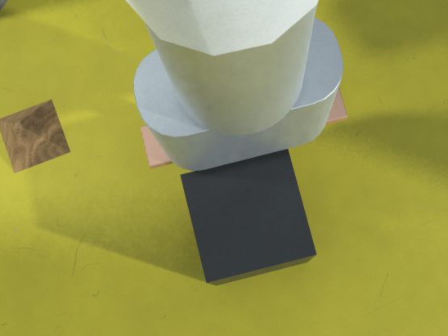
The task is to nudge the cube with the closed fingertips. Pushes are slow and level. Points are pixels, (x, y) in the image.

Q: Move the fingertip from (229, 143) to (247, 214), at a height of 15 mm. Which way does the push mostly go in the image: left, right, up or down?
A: down

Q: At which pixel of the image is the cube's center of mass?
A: (249, 222)

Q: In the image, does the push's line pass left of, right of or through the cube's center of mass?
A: Through it

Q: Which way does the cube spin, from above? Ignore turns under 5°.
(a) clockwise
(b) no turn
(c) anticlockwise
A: b
